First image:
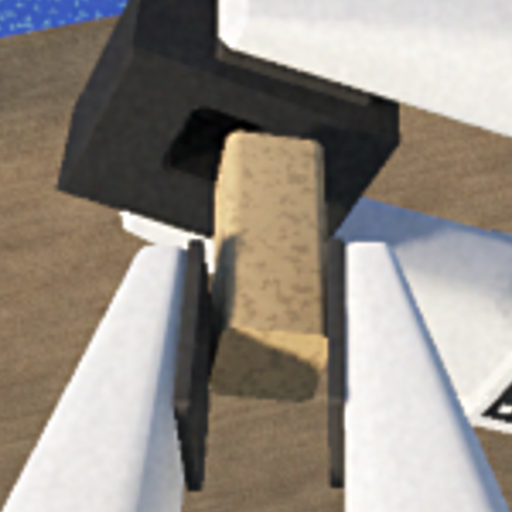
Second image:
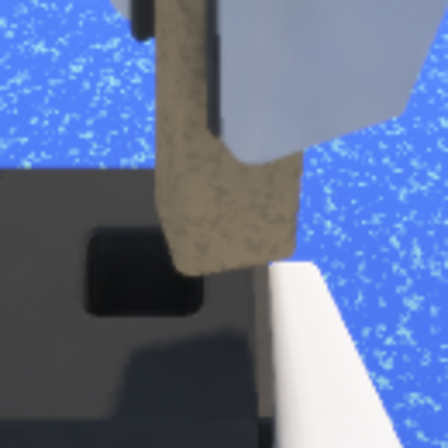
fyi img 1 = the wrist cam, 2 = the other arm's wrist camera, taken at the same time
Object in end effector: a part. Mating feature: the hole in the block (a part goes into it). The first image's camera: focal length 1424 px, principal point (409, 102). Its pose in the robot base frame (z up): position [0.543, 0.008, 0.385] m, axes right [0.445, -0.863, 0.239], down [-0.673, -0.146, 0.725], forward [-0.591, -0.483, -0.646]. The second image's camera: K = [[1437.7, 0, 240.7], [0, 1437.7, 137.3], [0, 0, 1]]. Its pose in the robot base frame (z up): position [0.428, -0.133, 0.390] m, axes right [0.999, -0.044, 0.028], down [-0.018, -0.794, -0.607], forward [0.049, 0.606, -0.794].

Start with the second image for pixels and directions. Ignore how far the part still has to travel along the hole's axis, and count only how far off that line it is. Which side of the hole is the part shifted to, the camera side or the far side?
The camera side, 3.2 mm.
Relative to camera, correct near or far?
Far
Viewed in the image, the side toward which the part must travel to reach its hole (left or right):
Left
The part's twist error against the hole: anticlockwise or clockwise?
The twist error is anticlockwise.
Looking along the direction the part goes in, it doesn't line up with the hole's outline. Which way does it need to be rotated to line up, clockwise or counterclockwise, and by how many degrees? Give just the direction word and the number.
clockwise 14
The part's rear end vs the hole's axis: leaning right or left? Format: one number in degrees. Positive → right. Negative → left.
1
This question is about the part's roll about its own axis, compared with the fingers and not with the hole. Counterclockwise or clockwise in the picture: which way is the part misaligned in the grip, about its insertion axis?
clockwise
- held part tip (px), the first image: (268, 170)
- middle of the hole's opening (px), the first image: (222, 153)
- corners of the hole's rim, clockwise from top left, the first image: (197, 106), (285, 137), (247, 196), (161, 168)
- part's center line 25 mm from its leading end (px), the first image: (269, 341)
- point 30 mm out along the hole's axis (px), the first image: (204, 347)
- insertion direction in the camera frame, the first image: [-0.03, -0.67, 0.74]
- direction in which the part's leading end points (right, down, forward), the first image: [-0.07, -0.67, 0.74]
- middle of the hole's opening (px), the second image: (143, 269)
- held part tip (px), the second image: (224, 224)
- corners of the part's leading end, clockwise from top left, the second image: (151, 193), (266, 175), (299, 257), (179, 278)
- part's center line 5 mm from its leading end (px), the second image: (226, 185)
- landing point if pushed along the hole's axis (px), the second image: (223, 292)
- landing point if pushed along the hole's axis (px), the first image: (271, 120)
